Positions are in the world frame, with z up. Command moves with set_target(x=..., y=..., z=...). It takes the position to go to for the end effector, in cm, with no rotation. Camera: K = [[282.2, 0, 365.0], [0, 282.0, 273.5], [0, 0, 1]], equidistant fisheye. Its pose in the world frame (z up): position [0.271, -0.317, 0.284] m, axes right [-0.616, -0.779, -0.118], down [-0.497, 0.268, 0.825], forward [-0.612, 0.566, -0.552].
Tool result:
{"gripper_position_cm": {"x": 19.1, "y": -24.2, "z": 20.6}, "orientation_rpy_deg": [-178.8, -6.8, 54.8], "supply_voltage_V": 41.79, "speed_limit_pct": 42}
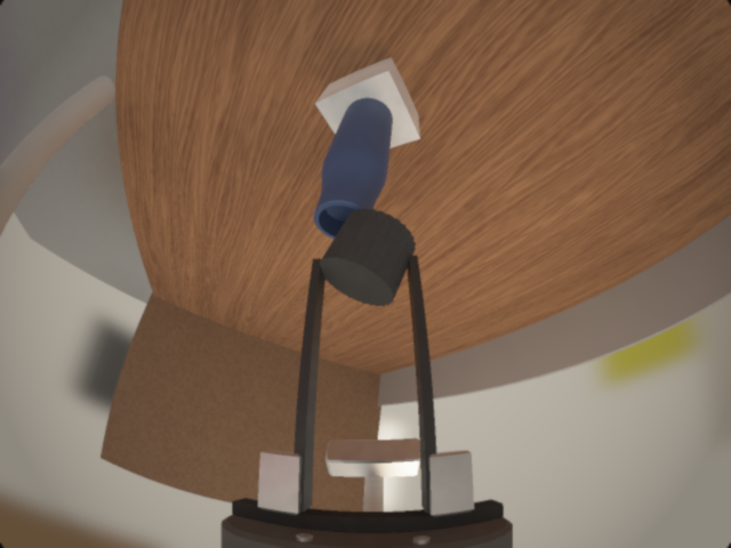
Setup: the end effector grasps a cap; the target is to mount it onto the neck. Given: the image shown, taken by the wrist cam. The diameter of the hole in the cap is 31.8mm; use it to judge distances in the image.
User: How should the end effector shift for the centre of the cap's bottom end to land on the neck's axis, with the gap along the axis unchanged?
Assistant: set_target(x=20.4, y=-22.6, z=20.6)
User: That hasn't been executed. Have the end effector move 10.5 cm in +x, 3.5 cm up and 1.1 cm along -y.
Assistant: set_target(x=29.6, y=-25.3, z=24.1)
